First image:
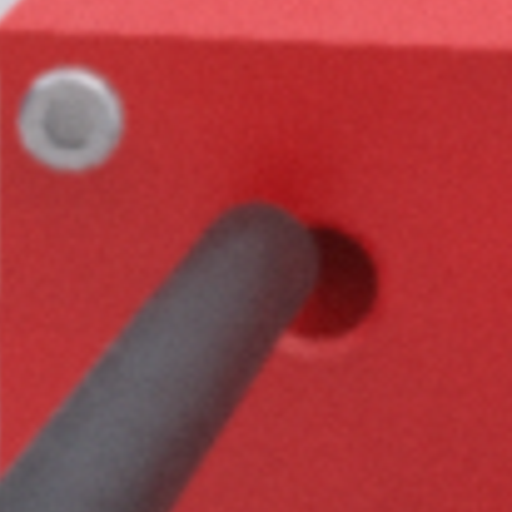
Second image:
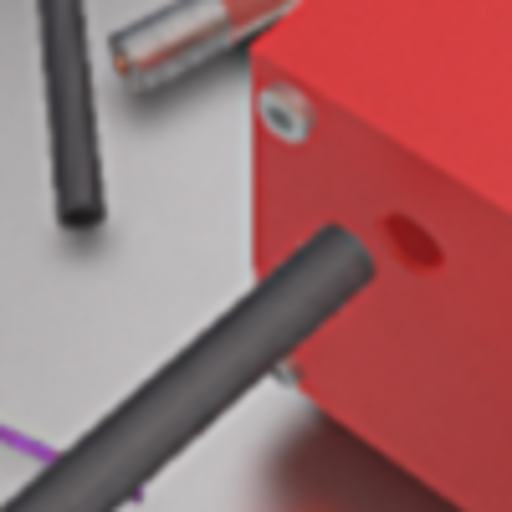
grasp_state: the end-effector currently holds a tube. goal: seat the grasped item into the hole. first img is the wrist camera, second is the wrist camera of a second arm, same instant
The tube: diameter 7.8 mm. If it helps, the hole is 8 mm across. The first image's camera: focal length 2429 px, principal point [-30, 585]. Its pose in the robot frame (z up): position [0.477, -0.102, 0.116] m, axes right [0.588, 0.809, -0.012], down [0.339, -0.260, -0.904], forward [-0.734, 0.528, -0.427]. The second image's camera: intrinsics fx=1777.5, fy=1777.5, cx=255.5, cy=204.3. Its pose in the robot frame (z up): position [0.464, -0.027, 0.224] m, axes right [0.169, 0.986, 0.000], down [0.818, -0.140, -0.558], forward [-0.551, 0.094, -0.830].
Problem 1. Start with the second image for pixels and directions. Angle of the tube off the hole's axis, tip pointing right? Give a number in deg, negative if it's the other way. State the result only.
+5
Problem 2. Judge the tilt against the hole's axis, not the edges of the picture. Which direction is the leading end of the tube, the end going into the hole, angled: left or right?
right
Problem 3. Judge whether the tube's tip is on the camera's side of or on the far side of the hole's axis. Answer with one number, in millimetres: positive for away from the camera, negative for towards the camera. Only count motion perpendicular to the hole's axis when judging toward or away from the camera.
-2.5
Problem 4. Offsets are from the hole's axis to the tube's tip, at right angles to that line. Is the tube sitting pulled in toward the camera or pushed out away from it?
Pulled in toward the camera, 2.5 mm.
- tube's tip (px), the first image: [257, 262]
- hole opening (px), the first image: [316, 288]
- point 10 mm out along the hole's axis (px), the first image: [300, 338]
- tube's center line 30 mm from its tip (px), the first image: [139, 424]
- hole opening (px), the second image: [410, 245]
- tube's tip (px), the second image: [349, 252]
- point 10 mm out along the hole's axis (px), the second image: [353, 308]
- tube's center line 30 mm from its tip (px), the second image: [138, 438]
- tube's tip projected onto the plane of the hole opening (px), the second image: [388, 209]
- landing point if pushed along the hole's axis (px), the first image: [269, 230]
